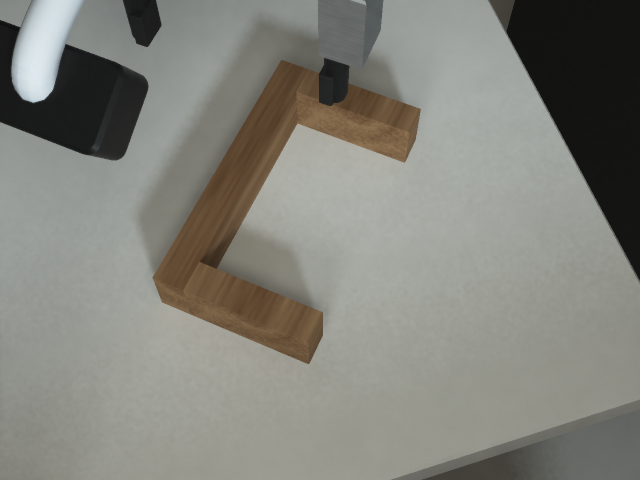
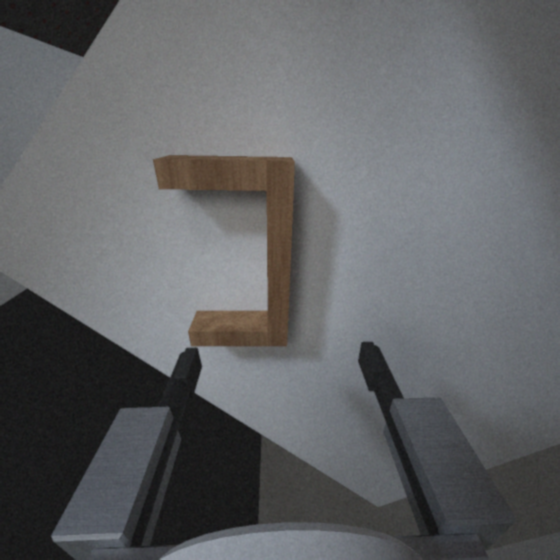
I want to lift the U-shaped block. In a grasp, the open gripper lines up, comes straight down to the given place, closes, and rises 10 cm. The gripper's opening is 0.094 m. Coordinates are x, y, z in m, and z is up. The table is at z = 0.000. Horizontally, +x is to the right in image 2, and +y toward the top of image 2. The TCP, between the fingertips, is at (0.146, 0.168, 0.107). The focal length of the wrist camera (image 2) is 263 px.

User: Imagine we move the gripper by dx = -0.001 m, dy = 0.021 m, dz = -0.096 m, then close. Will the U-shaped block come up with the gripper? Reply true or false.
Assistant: true

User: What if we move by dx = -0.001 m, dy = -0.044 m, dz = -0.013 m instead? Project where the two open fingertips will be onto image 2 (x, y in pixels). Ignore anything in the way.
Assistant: (212, 387) and (343, 383)

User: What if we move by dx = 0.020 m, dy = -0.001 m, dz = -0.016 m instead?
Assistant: (237, 339) and (381, 334)
